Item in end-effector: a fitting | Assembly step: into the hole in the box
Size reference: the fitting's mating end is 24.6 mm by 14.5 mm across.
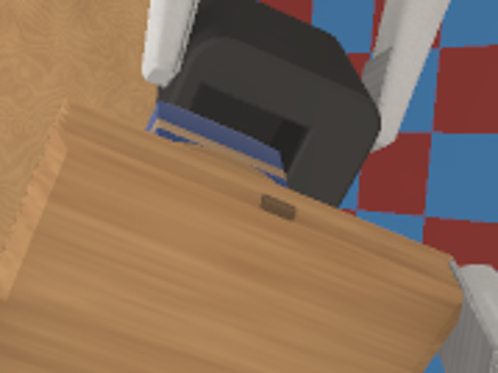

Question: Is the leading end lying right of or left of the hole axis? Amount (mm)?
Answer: 8 mm left

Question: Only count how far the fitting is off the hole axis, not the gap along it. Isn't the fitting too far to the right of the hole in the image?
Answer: No

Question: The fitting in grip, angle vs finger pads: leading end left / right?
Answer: Left

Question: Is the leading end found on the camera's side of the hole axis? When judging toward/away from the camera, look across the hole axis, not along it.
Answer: Yes

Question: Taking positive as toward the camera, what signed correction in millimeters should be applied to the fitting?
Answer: -5 mm

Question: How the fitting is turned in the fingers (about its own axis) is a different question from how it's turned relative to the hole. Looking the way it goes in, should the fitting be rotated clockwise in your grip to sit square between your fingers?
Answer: No

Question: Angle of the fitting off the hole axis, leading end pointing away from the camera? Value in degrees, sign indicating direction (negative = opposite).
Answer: -1

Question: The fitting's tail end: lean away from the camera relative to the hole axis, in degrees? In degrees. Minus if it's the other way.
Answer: +1

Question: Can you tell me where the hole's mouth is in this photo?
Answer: (242, 139)

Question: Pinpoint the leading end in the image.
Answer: (202, 143)

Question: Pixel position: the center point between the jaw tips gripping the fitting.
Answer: (214, 304)

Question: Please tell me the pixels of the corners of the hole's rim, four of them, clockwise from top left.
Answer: (202, 85), (310, 130), (280, 189), (174, 147)

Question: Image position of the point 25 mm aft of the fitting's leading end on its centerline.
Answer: (206, 199)

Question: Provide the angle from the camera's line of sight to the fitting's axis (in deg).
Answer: 23

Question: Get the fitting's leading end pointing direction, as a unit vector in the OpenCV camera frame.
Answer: [-0.05, -0.48, 0.87]

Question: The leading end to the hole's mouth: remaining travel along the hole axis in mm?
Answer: 12 mm

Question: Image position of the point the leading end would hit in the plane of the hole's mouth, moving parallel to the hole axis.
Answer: (201, 121)
